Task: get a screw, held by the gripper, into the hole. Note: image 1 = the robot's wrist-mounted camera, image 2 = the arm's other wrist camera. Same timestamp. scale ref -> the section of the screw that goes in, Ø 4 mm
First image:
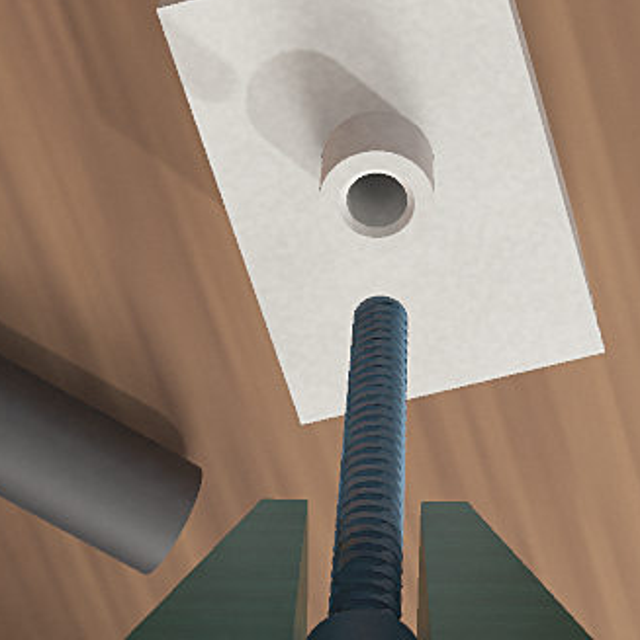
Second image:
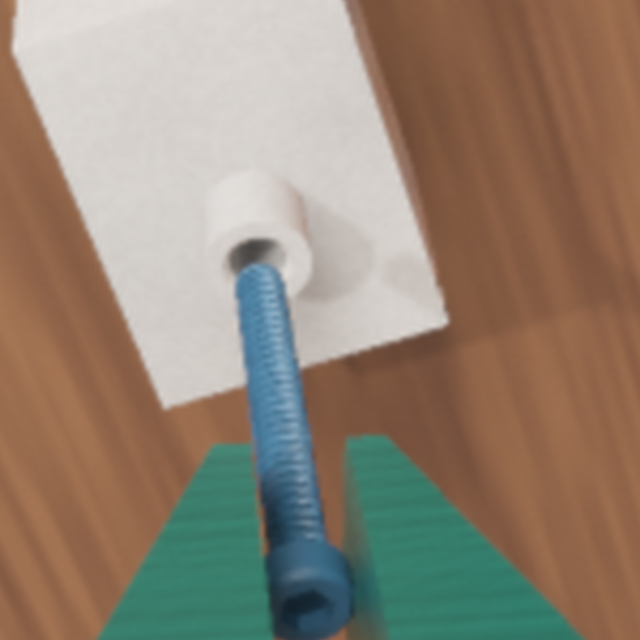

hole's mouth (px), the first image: (376,203)
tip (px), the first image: (380,317)
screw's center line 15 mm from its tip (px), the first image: (373,461)
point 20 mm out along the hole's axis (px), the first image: (373,362)
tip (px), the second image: (259,283)
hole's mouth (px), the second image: (258,265)
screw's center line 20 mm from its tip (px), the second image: (286,467)
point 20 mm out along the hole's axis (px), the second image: (276,441)
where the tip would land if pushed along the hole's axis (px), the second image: (252,219)
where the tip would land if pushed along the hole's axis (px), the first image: (381,257)
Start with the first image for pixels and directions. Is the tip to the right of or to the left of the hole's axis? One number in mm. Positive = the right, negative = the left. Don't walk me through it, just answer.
0.4
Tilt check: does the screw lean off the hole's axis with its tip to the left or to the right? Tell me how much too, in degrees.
1° right
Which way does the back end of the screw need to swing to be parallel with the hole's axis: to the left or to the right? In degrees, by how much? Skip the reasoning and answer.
1° right
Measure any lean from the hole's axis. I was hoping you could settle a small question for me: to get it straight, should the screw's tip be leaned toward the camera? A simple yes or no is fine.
No
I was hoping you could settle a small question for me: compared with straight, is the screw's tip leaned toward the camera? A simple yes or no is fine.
Yes
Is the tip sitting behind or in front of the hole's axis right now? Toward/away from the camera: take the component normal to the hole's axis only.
behind
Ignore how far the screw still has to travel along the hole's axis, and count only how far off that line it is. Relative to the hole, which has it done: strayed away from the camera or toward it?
away
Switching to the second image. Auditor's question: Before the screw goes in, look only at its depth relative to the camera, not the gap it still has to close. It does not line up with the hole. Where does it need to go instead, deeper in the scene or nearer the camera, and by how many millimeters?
Deeper in the scene, 4.6 mm
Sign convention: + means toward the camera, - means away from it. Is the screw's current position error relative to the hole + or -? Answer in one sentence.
The error is +.
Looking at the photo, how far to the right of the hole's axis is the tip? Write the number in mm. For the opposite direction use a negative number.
-0.1
